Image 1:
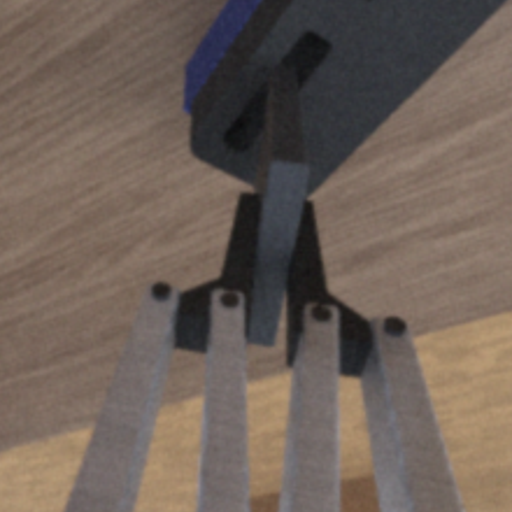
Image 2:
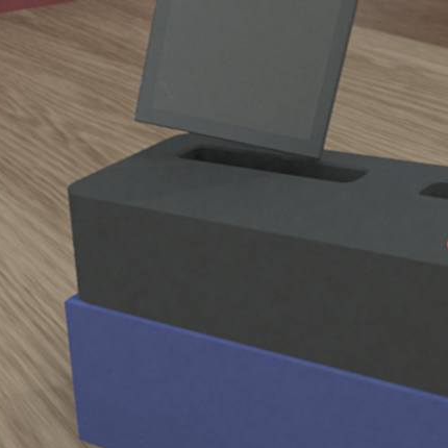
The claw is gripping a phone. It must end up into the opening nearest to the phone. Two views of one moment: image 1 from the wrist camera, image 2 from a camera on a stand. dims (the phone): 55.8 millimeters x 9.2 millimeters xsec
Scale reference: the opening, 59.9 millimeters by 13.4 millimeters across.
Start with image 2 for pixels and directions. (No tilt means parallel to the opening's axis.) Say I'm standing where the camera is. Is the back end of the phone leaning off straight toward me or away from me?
Away
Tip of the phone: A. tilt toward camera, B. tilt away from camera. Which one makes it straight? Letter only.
B
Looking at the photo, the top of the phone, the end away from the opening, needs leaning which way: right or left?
left
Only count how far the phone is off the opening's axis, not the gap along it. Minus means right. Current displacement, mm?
11.9 mm
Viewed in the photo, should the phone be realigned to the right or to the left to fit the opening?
Right
